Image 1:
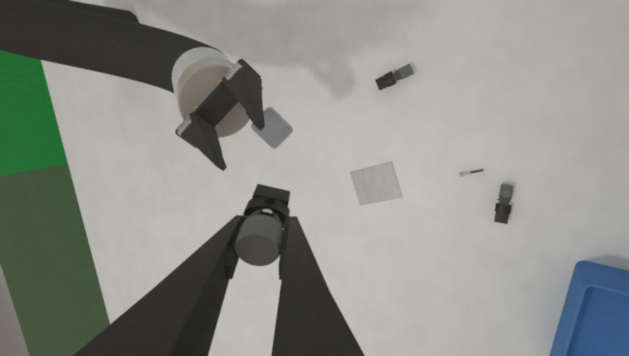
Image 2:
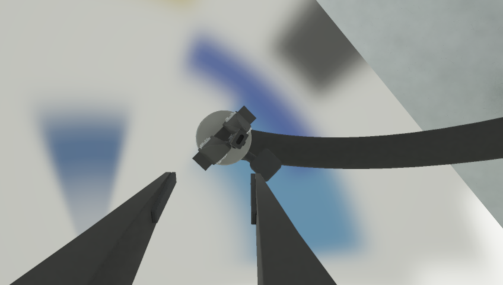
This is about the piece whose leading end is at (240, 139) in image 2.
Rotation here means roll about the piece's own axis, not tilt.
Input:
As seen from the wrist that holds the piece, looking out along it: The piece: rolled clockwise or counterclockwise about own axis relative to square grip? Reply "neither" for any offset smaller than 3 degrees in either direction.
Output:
clockwise
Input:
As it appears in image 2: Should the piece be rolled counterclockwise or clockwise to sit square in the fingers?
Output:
clockwise
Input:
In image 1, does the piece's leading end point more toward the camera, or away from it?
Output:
away
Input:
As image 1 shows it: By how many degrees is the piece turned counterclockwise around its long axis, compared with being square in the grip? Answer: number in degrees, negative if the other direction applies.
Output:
-13
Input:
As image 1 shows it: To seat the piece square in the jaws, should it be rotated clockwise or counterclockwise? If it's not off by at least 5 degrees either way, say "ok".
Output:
counterclockwise
